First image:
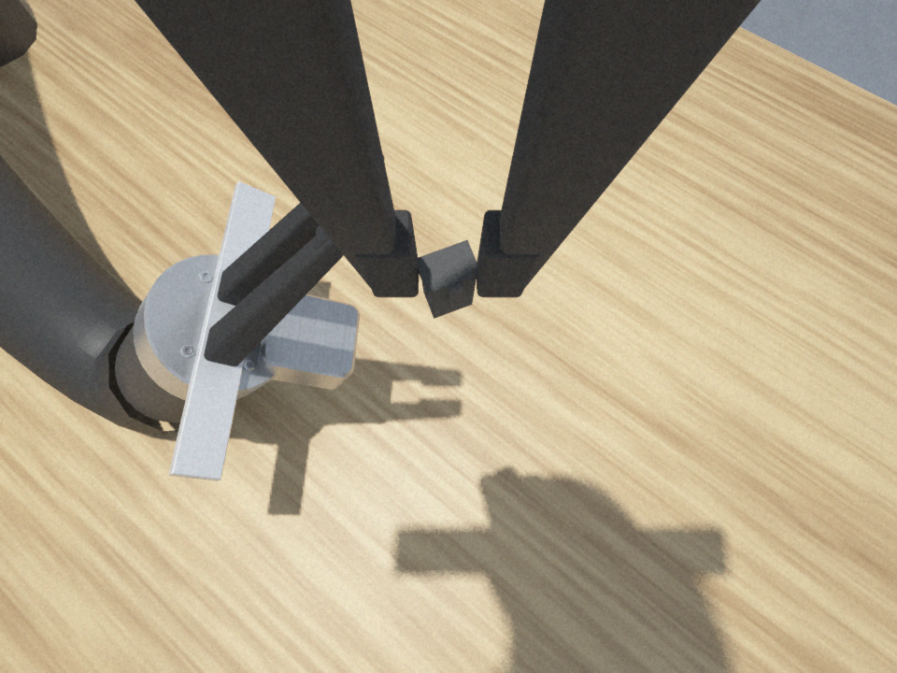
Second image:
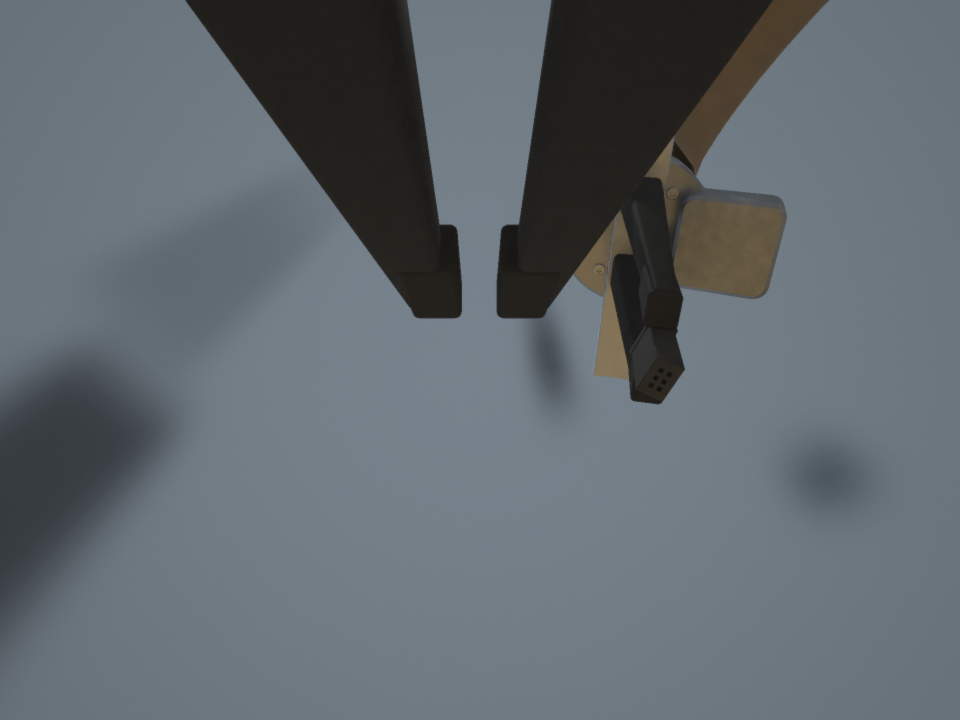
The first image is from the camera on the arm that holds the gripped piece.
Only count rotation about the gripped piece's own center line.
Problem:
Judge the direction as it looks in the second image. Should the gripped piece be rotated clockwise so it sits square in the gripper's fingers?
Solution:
no
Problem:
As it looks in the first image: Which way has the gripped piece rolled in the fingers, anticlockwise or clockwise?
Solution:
anticlockwise
